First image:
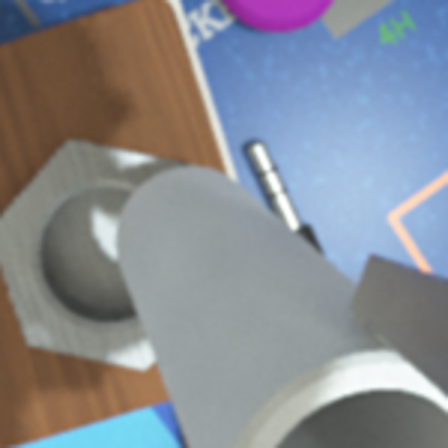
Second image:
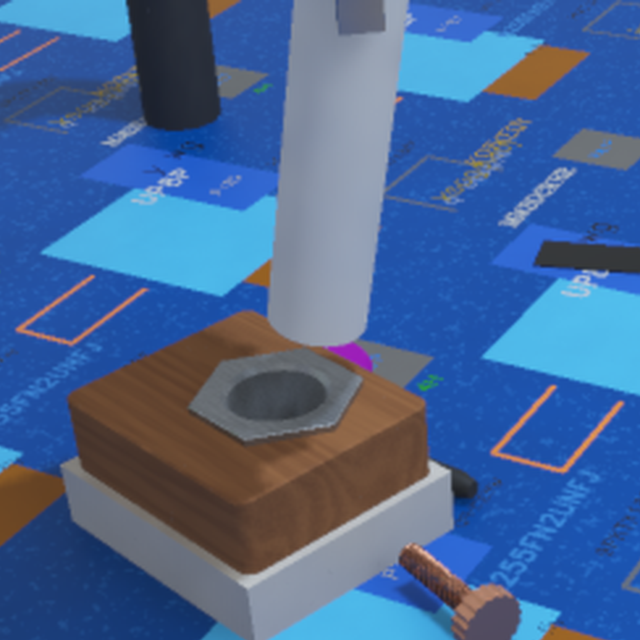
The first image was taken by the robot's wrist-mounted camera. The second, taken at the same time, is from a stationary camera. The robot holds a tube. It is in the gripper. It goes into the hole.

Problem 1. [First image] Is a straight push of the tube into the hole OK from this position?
Not yet. Swing the tube's rear end 7.7 degrees left and 8.2 degrees up in the image, pivoting on its leading end. Move the tube 20.3 mm left and 6.2 mm down in the image. Then slide it straight in.
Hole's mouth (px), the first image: [107, 256]
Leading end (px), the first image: [189, 239]
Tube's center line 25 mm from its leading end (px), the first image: [209, 267]
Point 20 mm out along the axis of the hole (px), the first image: [103, 265]
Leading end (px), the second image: [317, 318]
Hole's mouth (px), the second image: [276, 391]
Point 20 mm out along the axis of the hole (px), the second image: [270, 341]
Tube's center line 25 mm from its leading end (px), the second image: [323, 256]
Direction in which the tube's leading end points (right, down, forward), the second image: [-0.14, 0.72, 0.68]
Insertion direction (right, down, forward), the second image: [0.05, 0.78, 0.63]
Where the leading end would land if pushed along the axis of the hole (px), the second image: [322, 368]
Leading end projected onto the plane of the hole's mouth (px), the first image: [186, 232]
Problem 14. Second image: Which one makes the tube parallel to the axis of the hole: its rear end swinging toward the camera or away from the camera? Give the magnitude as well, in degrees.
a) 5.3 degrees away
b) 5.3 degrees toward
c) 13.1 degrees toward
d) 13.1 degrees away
a
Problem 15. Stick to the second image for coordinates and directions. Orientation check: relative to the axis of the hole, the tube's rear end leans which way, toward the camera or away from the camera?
Toward
